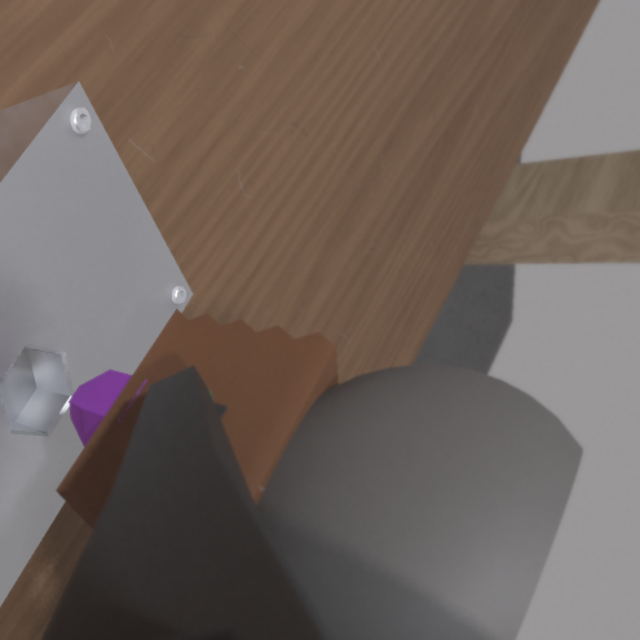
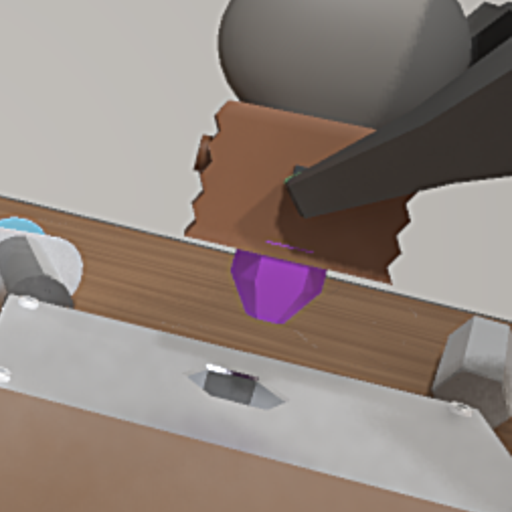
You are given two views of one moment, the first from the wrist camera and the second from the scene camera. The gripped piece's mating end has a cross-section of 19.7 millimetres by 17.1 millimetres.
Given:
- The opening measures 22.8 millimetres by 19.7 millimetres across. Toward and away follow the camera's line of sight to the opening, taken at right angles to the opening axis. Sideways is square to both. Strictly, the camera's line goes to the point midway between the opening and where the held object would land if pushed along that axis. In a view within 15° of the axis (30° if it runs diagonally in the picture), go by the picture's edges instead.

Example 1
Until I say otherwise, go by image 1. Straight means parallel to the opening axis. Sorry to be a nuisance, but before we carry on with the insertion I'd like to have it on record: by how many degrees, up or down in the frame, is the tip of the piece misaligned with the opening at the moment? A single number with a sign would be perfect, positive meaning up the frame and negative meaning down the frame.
+3°
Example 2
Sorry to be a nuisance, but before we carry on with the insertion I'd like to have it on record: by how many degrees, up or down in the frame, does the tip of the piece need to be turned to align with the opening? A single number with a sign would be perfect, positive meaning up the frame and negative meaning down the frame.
-3°
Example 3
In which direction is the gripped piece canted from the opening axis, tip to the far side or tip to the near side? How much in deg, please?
7° to the near side
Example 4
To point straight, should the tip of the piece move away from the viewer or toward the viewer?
away
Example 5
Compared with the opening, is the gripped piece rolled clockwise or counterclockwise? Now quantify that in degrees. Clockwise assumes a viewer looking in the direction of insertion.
2° clockwise
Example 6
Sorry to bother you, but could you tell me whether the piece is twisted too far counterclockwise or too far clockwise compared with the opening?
Clockwise
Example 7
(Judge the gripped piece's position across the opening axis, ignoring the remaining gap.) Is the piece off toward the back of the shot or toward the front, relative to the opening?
Toward the front
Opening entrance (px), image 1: (38,391)
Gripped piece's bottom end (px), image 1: (80,403)
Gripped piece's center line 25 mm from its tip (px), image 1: (181,437)
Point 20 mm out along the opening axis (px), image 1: (96,406)
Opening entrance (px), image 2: (235,386)
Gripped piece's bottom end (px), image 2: (264,318)
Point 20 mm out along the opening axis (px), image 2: (260,305)
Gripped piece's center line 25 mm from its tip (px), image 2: (295,209)
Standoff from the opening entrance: 18.0 mm
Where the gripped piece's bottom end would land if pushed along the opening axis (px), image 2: (242,391)
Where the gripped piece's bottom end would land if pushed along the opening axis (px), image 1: (28,390)
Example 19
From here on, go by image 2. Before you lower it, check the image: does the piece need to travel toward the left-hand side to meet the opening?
Yes
